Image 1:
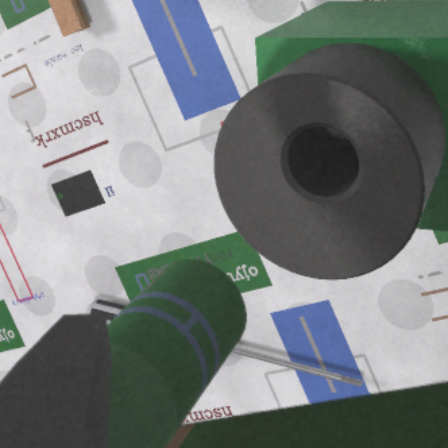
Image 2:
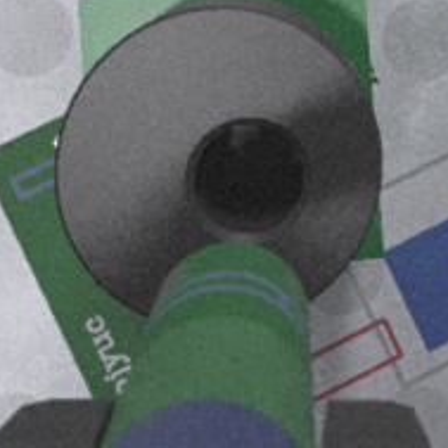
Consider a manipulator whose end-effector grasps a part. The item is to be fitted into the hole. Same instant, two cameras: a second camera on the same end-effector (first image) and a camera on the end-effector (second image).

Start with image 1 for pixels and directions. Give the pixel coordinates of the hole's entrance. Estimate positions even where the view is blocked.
(321, 163)
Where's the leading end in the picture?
(200, 305)
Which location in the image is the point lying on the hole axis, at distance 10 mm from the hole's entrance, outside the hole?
(310, 176)
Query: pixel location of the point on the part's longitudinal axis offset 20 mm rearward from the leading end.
(146, 369)
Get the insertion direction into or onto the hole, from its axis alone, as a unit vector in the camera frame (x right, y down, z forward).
[0.39, -0.22, 0.89]
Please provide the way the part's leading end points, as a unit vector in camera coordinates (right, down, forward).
[0.39, -0.22, 0.89]
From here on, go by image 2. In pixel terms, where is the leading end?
(231, 319)
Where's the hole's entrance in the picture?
(248, 180)
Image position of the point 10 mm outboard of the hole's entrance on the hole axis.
(246, 192)
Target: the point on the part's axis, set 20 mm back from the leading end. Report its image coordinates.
(221, 383)
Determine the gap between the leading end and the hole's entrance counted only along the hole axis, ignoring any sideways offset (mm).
79.3
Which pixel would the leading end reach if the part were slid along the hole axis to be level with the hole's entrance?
(252, 180)
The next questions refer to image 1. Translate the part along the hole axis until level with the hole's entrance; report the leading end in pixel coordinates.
(321, 161)
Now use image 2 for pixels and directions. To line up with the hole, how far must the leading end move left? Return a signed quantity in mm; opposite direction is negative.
0.8
